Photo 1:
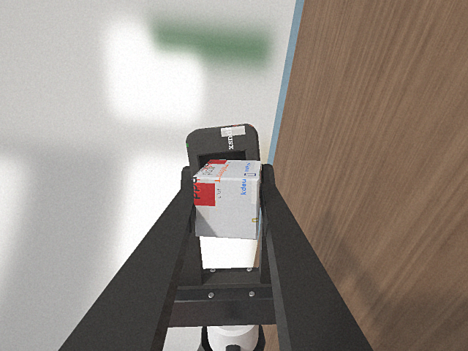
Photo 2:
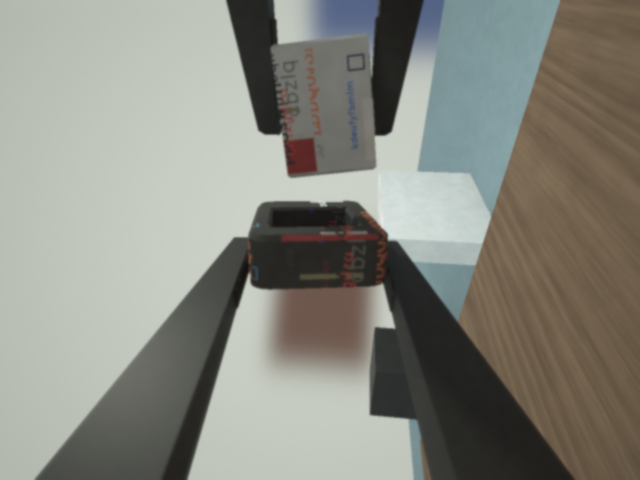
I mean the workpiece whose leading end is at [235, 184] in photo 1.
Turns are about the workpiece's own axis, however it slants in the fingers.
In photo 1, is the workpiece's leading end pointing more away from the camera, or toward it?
away
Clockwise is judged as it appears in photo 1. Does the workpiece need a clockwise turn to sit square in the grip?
yes
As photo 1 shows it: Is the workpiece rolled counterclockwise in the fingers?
yes
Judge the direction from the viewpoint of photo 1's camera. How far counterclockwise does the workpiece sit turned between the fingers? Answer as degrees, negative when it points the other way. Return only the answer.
3
